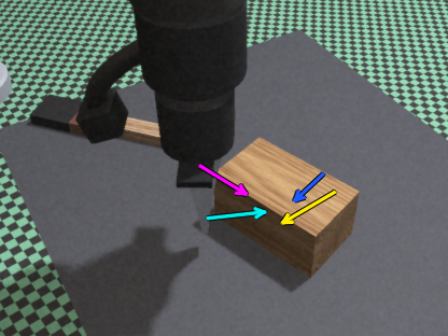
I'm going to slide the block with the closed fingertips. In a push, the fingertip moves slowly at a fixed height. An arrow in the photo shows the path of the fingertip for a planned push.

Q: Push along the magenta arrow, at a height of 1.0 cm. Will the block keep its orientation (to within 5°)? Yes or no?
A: Yes
